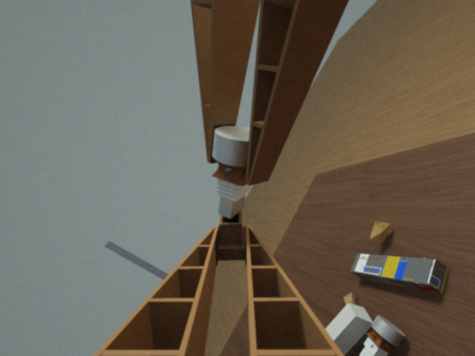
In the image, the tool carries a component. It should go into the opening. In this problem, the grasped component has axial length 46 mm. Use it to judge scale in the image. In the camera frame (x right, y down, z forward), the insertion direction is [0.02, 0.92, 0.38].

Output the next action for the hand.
Tilt the component's tail end 9° to the left, pivoting on its tip. Roll it 28° anticlockwise, as seen from its tail end. Shift the component 2 mm nearer to the camera. Then slide it straight in.

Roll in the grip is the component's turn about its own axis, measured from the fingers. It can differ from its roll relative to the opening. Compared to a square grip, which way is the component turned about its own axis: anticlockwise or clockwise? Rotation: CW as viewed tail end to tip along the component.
anticlockwise
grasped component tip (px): (231, 211)
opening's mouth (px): (231, 214)
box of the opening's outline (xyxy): [223, 208, 238, 222]
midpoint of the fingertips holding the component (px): (236, 170)
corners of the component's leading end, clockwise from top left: (218, 214), (232, 204), (242, 208), (230, 219)
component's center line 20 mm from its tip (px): (235, 179)
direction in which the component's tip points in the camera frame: [-0.13, 0.91, 0.39]
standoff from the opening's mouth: 1 mm
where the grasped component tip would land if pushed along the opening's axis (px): (231, 213)
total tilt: 9°
